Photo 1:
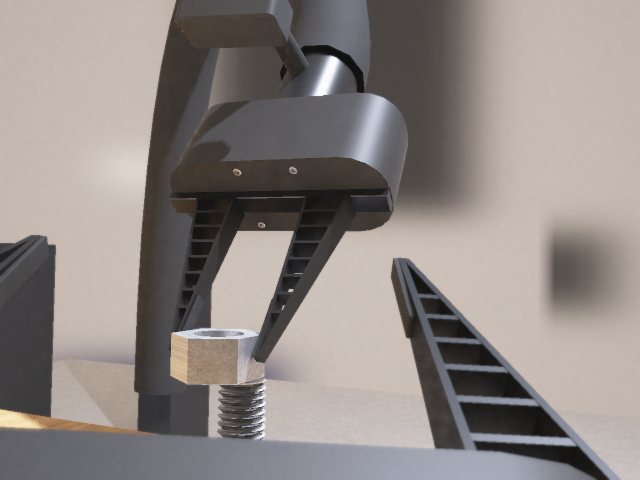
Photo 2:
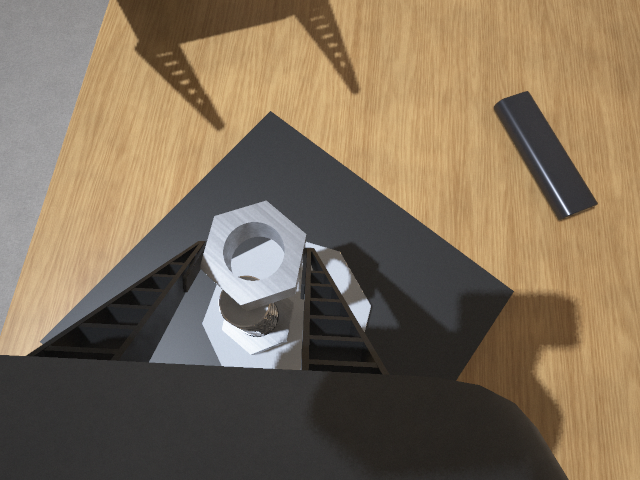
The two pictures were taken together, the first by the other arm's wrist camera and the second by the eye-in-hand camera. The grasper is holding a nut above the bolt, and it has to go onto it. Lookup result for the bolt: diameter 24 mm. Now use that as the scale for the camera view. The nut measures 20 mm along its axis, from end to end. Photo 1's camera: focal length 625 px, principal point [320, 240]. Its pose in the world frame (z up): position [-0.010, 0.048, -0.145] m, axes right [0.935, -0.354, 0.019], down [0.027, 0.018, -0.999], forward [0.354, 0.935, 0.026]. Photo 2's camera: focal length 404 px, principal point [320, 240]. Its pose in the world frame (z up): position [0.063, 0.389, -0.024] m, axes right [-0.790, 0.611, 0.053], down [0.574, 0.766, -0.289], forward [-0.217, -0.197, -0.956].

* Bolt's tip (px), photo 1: [242, 377]
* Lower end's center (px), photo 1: [217, 376]
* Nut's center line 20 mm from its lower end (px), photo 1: [218, 334]
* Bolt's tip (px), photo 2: [244, 300]
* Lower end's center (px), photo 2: [258, 262]
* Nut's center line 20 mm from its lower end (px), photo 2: [254, 251]
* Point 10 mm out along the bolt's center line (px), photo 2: [241, 297]
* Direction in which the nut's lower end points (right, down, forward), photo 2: [-0.05, 0.29, 0.96]
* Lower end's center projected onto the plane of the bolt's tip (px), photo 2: [259, 264]
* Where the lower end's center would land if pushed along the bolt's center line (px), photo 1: [217, 382]
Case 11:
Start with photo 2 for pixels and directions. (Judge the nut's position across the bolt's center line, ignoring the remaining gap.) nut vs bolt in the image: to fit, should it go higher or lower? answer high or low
low
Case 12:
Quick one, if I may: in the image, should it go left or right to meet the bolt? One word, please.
left
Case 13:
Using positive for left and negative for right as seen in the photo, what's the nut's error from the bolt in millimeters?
-5.6 mm
